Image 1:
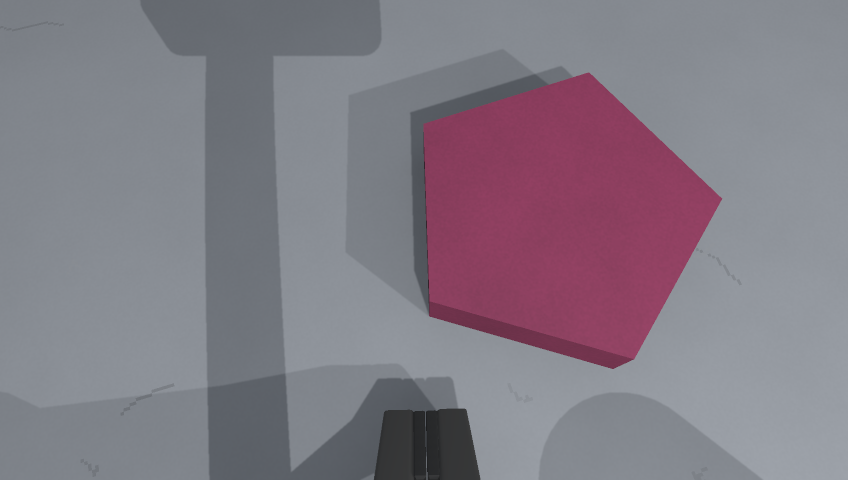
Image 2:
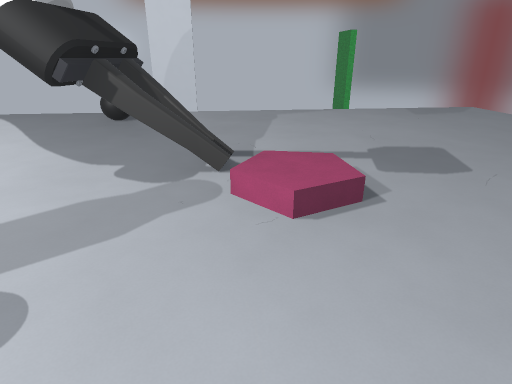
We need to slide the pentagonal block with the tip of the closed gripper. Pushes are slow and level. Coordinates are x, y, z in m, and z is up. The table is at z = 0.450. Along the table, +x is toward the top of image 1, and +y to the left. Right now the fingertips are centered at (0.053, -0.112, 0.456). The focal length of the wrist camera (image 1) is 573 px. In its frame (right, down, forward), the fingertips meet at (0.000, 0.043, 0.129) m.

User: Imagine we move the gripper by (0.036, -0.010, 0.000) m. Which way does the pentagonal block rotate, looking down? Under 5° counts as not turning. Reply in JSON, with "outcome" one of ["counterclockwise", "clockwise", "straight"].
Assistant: {"outcome": "clockwise"}

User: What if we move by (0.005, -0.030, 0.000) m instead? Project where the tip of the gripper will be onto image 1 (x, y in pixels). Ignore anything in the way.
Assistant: (558, 405)
